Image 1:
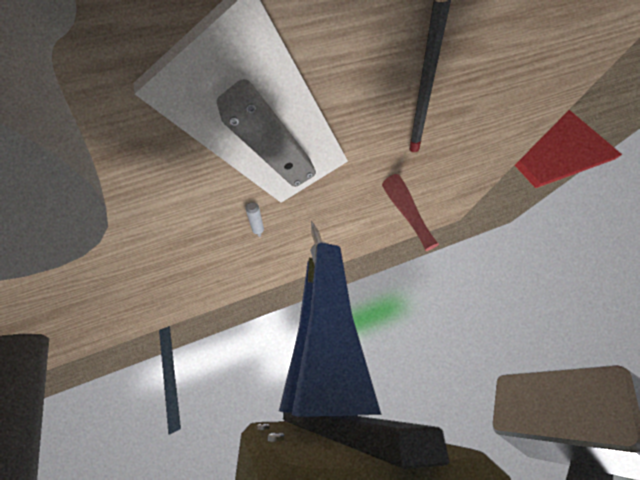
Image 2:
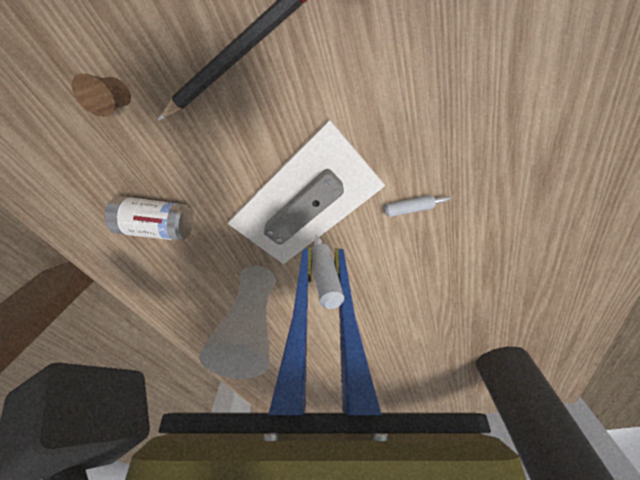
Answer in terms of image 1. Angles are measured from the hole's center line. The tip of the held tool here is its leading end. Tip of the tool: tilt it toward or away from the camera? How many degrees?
Away, 7.5°

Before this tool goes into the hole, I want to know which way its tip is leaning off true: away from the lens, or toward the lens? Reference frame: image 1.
Toward the lens

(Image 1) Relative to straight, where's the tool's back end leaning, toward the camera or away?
It's leaning away from the camera.

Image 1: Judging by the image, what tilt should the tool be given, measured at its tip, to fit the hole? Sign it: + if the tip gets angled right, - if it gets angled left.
-4.5°
